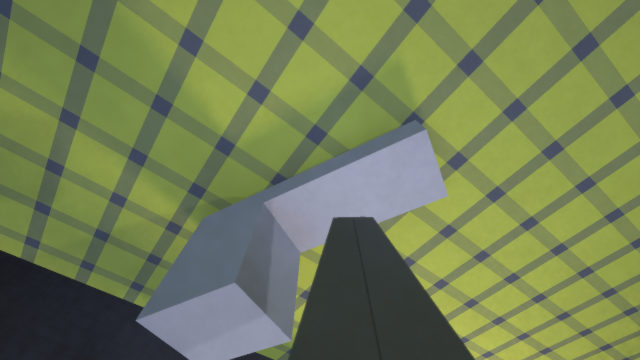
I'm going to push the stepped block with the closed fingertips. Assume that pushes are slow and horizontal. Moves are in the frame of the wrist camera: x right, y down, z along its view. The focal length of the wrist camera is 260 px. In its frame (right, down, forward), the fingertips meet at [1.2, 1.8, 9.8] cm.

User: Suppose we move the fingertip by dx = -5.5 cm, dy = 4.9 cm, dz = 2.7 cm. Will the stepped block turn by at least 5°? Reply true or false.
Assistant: false

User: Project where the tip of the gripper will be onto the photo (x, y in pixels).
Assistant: [232, 318]
